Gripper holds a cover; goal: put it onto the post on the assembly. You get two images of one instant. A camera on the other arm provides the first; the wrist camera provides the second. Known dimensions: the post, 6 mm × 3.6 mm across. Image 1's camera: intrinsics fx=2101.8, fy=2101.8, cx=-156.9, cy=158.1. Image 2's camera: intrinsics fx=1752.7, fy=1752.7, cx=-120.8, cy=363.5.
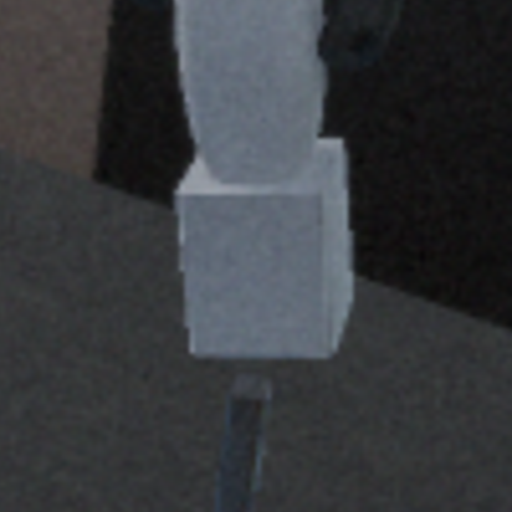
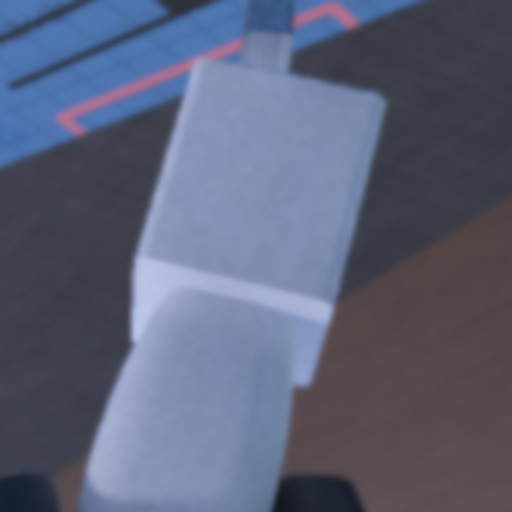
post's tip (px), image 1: (250, 386)
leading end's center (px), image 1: (273, 325)
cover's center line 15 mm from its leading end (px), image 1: (262, 178)
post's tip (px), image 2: (265, 57)
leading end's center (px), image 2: (280, 128)
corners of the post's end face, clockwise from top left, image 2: (244, 31), (293, 34), (286, 81), (239, 78)
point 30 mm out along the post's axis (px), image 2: (244, 418)
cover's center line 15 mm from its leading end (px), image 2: (230, 308)
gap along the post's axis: 6.5 mm
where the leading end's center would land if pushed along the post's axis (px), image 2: (284, 55)
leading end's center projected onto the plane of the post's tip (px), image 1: (265, 388)
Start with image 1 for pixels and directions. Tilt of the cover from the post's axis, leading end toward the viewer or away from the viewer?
away
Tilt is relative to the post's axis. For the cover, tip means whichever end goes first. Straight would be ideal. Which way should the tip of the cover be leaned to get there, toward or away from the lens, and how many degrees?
Toward the lens, 3°
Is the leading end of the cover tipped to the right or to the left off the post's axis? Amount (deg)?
right, 11 degrees
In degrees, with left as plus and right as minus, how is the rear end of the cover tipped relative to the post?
+11°
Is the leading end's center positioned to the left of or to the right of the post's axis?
right
